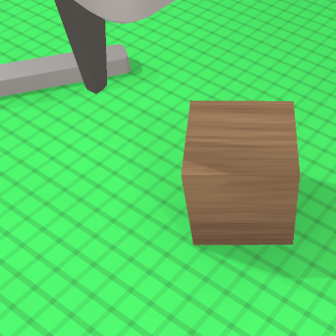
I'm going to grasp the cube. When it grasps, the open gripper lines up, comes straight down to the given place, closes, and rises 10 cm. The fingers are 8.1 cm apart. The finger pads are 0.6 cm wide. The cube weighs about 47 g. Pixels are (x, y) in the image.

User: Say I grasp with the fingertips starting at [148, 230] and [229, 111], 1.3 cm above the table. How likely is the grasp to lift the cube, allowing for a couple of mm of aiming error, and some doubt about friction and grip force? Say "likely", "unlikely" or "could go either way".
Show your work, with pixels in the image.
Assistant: Way in: clear.
The fingers overlap it by 2.9 cm from their tips.
They meet a corner or a slope.
That's too steep for friction to hold.
Answer: unlikely
